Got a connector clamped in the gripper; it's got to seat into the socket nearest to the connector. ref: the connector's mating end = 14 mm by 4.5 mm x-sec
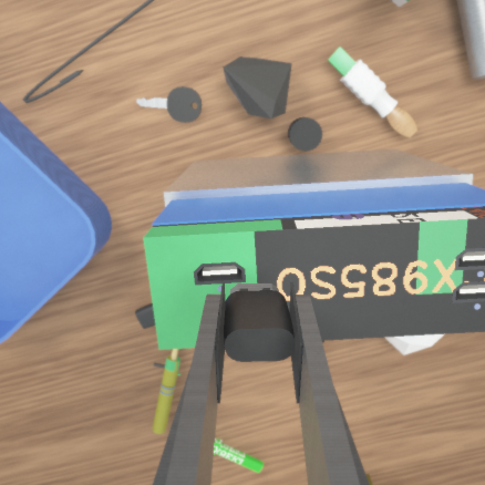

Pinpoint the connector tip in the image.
[254, 290]
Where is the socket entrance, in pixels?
[219, 273]
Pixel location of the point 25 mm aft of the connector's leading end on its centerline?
[259, 335]
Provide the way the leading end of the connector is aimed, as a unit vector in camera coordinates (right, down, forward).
[-0.04, -0.29, 0.96]
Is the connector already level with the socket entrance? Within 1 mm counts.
No
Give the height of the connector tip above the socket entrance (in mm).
16 mm
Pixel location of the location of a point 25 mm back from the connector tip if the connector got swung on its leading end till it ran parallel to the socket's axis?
[254, 335]
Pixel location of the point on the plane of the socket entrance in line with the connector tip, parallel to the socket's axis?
[254, 269]
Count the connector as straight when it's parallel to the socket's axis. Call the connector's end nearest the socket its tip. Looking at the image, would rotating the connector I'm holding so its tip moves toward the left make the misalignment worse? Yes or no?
Yes
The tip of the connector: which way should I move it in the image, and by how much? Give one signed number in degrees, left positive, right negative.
-2°
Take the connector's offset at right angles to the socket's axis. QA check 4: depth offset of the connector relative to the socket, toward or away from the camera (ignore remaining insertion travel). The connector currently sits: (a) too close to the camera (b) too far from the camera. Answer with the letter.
a
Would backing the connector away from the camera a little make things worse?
No
